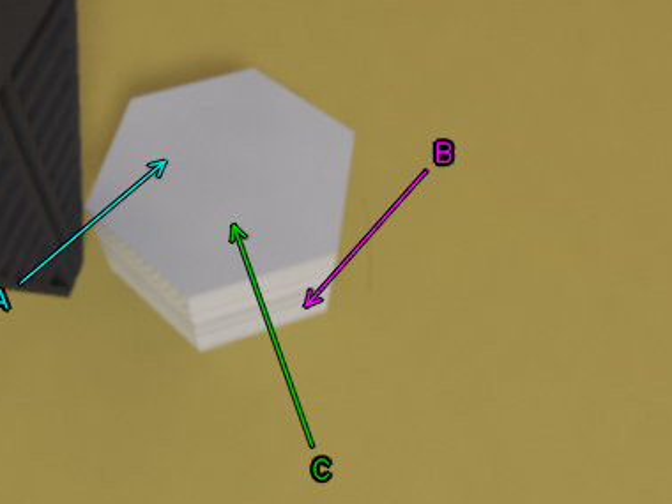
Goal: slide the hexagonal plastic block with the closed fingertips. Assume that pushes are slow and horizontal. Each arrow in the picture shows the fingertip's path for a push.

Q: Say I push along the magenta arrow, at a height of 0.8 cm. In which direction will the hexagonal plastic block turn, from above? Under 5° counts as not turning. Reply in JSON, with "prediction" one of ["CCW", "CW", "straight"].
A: {"prediction": "CW"}
